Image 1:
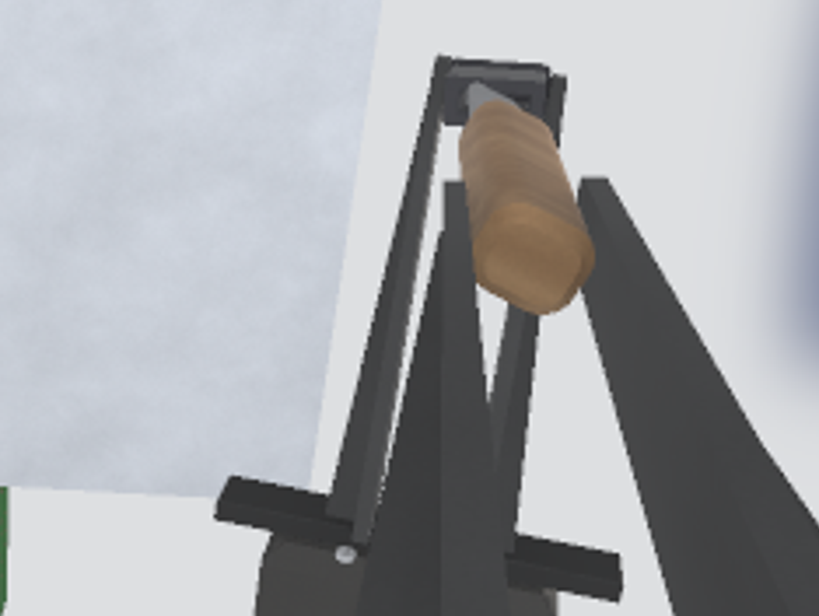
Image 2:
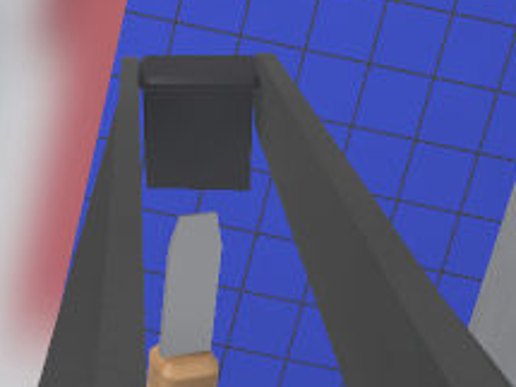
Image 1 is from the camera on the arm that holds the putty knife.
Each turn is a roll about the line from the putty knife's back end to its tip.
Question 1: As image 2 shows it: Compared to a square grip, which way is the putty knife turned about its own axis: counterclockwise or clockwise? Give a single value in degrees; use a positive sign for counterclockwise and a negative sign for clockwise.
30
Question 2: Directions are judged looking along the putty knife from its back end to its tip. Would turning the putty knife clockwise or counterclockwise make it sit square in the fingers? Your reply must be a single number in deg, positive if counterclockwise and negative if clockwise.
30
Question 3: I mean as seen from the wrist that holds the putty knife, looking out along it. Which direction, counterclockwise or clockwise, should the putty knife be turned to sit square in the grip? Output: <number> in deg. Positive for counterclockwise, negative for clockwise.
30
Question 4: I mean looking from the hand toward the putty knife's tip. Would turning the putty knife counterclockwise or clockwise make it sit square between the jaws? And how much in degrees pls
30° counterclockwise
